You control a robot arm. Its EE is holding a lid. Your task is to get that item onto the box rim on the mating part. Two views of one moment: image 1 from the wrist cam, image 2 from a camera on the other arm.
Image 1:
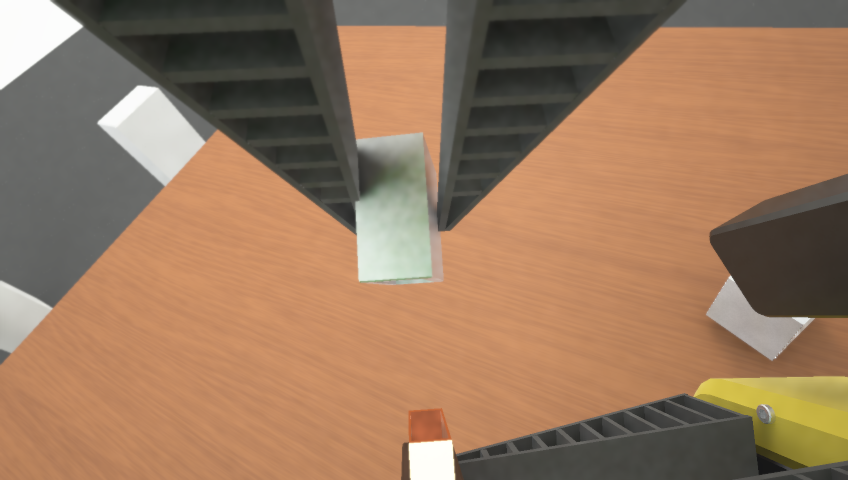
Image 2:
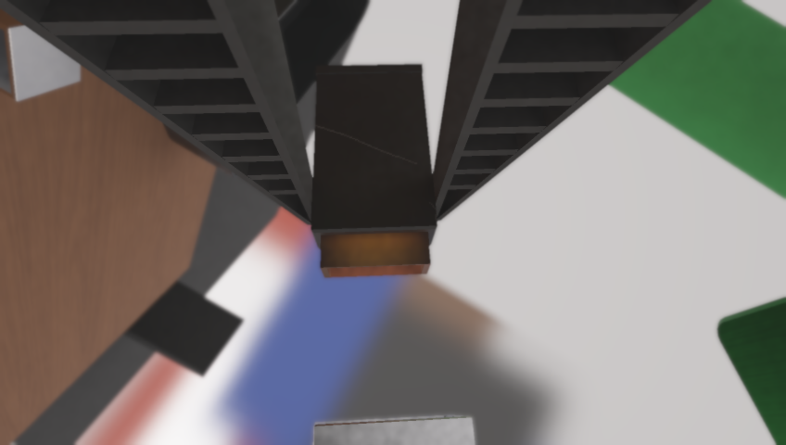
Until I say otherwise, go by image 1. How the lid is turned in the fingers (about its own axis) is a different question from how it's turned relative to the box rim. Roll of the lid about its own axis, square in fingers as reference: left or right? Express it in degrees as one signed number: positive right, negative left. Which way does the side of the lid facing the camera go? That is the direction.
-9
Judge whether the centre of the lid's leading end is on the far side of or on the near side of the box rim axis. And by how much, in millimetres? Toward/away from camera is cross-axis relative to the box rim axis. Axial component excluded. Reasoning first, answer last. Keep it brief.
Image 1: leading end at [407, 282], box rim at [427, 423]
Image 2: leading end at [389, 419], box rim at [375, 271]
Let g be the gap along the axis, d the offset away from image 1's camera, and s the offset to the right in image 1
s ≈ -2.6 mm
In image 1 it looks 30.5 mm out along the axis: 0.96 g + 0.26 d = 30.5
In image 2 it looks 1.9 mm across the axis (right is positive): -1.0 d + 0.02 s = 1.9
Solving: g = 32.3 mm, d = -2.0 mm
So: near side, 2.0 mm
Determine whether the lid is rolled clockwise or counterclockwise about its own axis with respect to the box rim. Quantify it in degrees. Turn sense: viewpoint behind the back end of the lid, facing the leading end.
clockwise, 9°
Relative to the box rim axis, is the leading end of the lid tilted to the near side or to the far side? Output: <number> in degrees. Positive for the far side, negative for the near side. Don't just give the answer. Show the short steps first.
Leading end at [407, 282]
20 mm back along its center line: [402, 198]
If it were straight, that would be at [402, 198]
The difference has a component of 0.0 px to the near side
At about 0.92 px/mm, that's 0.0 / 0.92 = 0.0 mm
Its back end leans asin(0.0 / 20) = 0° that way
So: 0
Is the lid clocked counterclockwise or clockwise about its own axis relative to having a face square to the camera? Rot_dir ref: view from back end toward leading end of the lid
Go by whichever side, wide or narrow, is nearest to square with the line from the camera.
clockwise
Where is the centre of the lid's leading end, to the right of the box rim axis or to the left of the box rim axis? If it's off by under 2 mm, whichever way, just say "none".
left
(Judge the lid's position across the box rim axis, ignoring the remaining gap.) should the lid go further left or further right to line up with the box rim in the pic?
further right
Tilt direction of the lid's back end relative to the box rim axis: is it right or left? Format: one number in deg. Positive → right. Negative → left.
0
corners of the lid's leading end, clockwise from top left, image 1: [358, 282], [432, 277], [443, 281], [389, 285]
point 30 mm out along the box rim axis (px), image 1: [419, 290]
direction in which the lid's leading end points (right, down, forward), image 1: [0.06, 0.99, -0.14]
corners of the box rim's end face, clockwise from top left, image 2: [319, 267], [431, 263], [427, 274], [324, 278]
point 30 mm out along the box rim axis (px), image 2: [380, 408]
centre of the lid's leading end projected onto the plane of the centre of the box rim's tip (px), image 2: [383, 274]
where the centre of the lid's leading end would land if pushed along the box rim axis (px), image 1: [415, 426]
